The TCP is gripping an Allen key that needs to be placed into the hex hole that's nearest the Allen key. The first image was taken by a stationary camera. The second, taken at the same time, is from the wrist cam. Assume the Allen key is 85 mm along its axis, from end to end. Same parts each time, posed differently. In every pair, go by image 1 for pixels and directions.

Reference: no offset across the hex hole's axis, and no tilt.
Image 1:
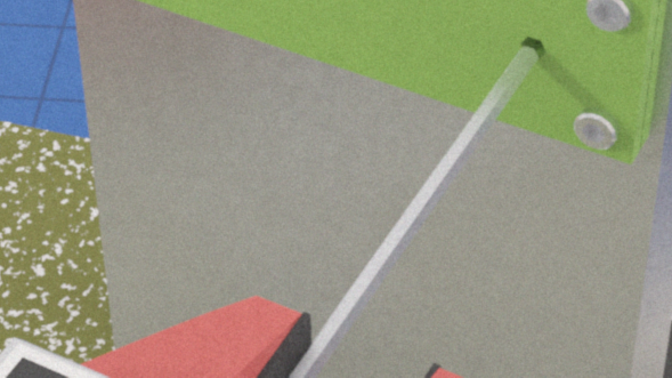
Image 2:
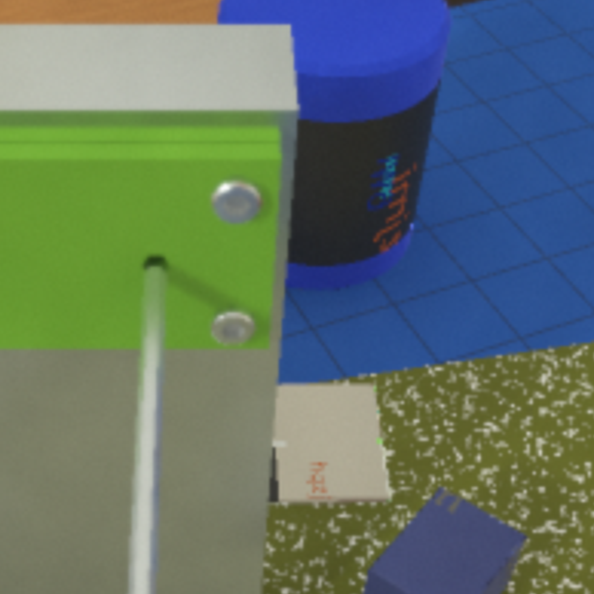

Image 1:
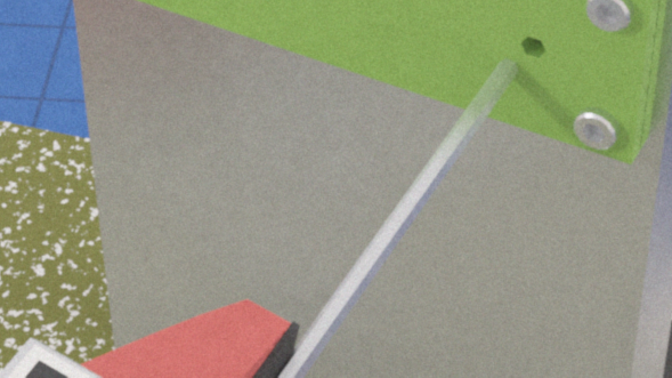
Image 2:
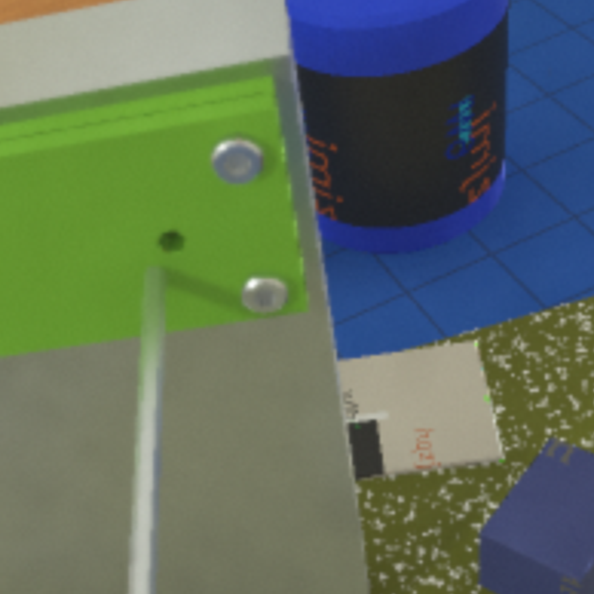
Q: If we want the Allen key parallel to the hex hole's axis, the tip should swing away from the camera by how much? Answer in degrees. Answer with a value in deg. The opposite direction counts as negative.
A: 0
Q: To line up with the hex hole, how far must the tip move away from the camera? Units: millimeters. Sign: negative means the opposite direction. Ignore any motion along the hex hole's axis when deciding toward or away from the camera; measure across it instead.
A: -5.5
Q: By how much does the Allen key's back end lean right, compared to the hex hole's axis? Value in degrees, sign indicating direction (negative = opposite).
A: 0
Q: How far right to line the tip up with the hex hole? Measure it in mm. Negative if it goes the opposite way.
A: 1.3
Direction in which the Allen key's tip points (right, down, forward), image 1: [0.51, -0.58, 0.63]
